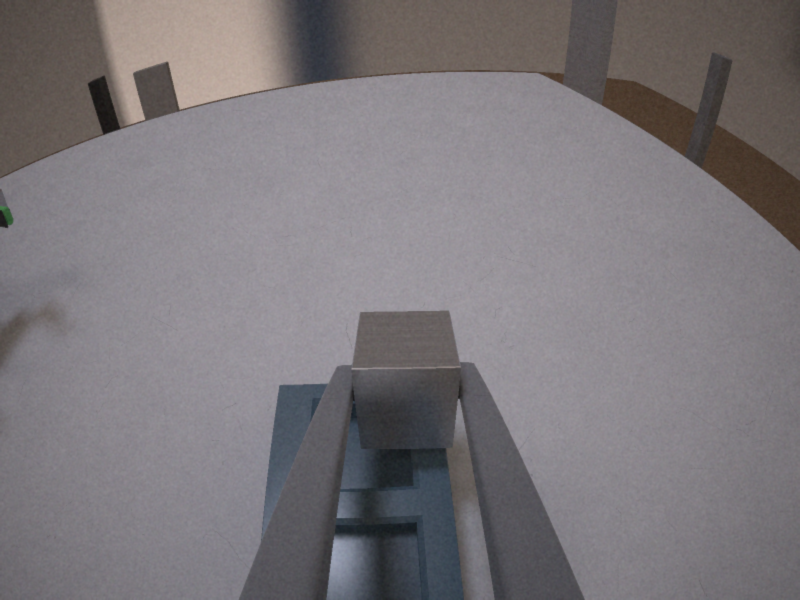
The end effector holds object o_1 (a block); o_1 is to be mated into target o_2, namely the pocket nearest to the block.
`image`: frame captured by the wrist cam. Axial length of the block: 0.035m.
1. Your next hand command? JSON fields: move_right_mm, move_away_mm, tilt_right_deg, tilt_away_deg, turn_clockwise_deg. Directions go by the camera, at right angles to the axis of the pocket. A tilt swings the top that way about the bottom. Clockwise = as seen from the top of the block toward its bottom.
{"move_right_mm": -17.2, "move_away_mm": -2.6, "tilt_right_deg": -2, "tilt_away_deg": -14, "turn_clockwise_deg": -3}

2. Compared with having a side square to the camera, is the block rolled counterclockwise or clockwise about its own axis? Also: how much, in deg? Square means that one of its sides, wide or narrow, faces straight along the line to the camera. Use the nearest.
counterclockwise, 1°
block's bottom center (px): (406, 417)
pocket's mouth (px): (361, 441)
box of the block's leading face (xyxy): [360, 388, 452, 449]
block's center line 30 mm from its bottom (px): (405, 350)
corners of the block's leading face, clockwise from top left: (366, 389), (444, 388), (452, 448), (360, 449)
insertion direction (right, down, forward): [0.02, 0.71, 0.70]
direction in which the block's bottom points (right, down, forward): [0.01, 0.86, 0.50]
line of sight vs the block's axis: 44°
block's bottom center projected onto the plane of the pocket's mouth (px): (406, 430)
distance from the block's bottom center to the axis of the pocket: 0.0174 m
